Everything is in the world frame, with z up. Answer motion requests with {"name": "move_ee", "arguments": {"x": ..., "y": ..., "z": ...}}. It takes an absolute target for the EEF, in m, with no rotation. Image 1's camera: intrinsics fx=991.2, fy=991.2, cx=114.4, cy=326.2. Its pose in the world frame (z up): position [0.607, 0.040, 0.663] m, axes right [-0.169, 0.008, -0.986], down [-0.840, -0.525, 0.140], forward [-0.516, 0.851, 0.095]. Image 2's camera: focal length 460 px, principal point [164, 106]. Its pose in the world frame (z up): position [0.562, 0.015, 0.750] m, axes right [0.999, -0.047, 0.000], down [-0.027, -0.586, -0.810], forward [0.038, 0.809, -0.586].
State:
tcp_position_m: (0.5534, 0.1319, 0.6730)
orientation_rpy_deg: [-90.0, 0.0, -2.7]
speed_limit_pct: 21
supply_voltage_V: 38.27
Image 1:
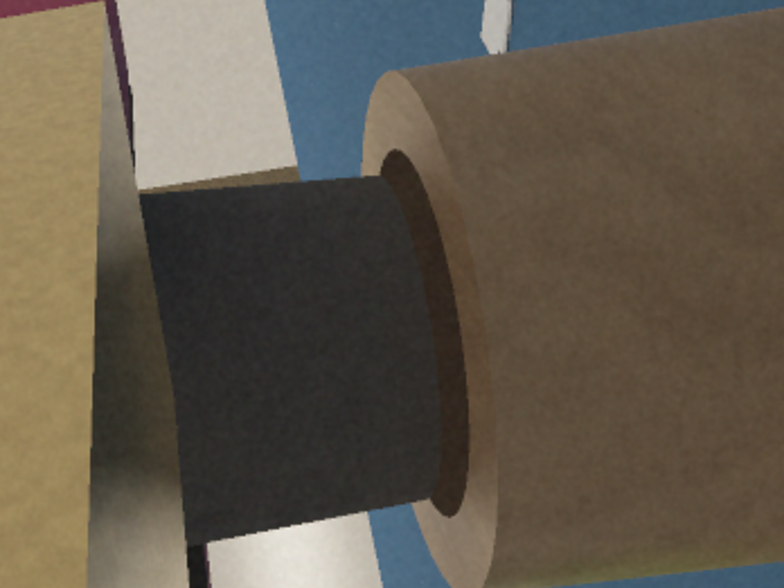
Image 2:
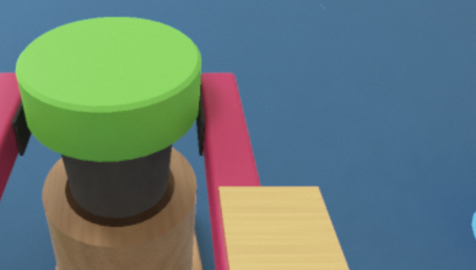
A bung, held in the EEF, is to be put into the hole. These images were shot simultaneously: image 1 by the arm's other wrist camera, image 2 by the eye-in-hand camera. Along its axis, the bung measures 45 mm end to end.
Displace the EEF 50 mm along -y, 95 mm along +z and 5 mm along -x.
{"name": "move_ee", "arguments": {"x": 0.5484, "y": 0.0819, "z": 0.7680}}
